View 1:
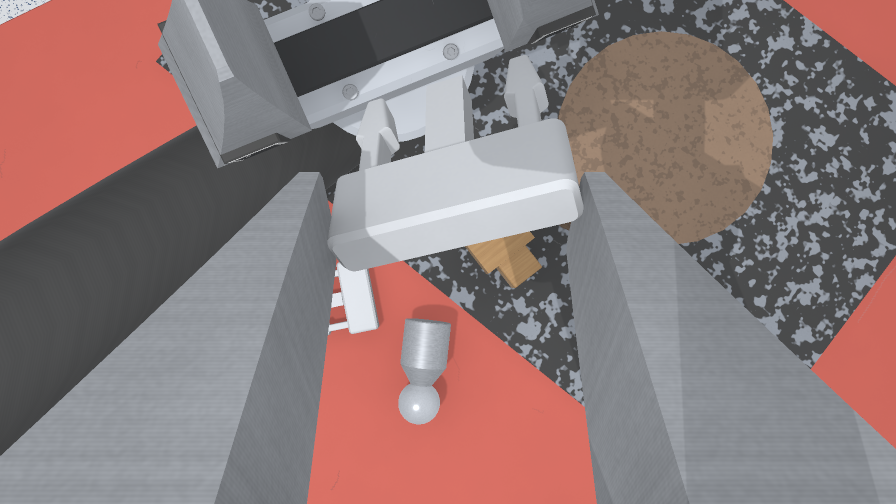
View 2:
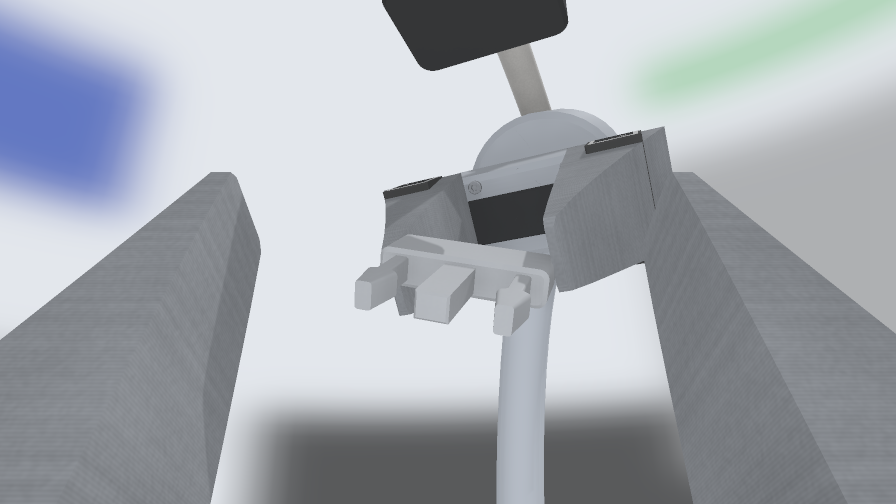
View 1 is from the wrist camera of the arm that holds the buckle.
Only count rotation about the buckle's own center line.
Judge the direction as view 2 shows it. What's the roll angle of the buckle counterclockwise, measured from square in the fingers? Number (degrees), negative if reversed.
-19
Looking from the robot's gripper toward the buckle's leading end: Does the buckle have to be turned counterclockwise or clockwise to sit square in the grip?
Clockwise
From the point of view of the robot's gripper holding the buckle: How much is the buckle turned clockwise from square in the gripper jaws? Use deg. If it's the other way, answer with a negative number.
-19
